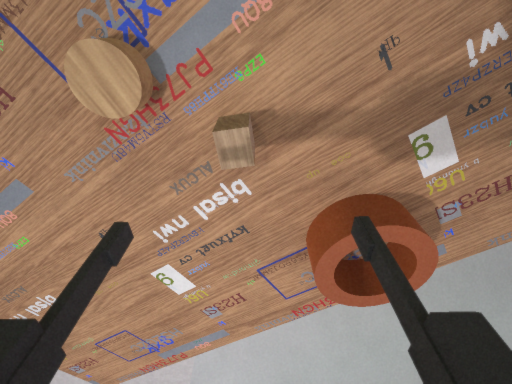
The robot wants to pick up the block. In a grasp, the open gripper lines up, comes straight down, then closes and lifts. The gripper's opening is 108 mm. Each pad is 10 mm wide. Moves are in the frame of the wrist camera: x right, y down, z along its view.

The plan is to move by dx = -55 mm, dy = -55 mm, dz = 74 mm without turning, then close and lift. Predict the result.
A finger hits the block on the way in.
